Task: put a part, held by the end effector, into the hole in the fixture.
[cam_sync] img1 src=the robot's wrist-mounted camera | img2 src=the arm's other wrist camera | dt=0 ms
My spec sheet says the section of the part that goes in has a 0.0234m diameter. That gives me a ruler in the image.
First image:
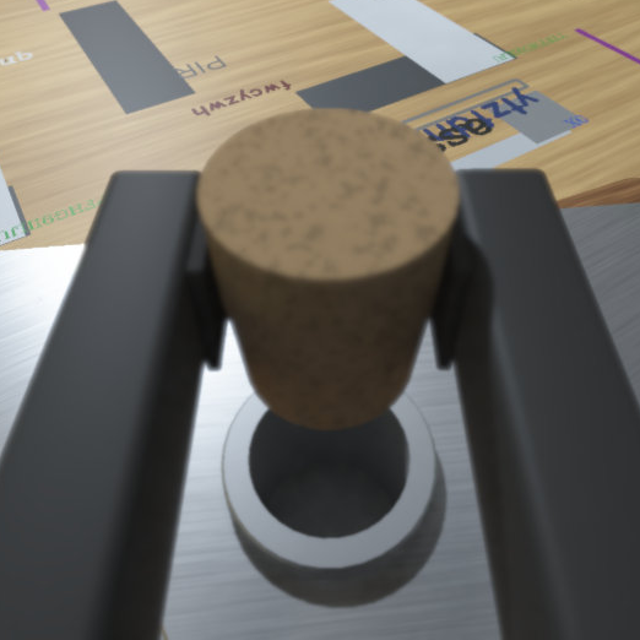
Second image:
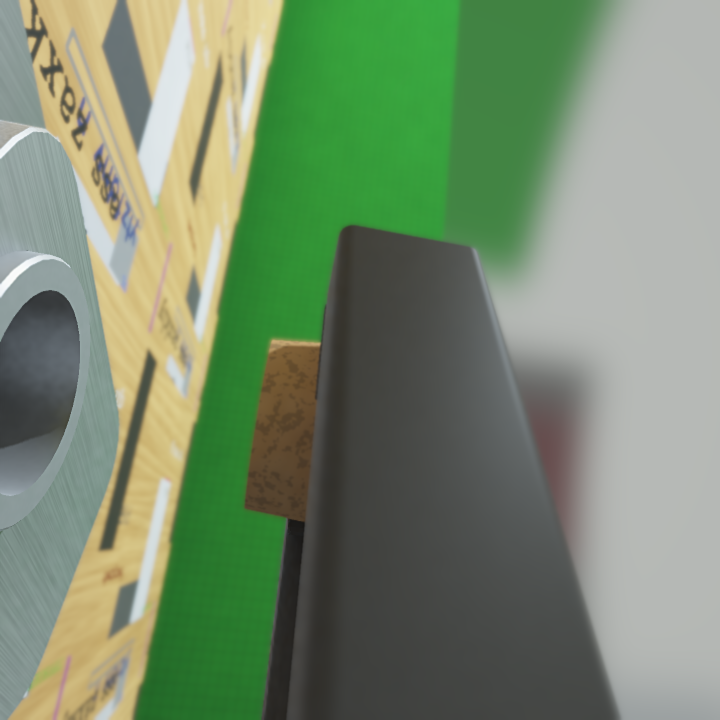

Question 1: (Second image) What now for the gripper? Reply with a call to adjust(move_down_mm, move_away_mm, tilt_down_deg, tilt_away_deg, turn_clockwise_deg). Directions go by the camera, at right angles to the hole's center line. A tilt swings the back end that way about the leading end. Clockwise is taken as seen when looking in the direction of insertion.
adjust(-0.1, 0.1, 0, 0, 0)
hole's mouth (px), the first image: x=329, y=452
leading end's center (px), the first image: x=329, y=350
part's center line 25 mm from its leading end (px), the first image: x=328, y=198
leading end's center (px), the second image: x=259, y=422
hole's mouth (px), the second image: x=38, y=391
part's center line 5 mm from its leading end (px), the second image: x=299, y=427
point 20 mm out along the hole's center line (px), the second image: x=211, y=414
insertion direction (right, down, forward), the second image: [-0.98, -0.15, -0.14]
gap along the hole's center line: 25.8 mm
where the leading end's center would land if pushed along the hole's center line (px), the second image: x=38, y=392
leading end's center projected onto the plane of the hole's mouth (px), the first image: x=329, y=453
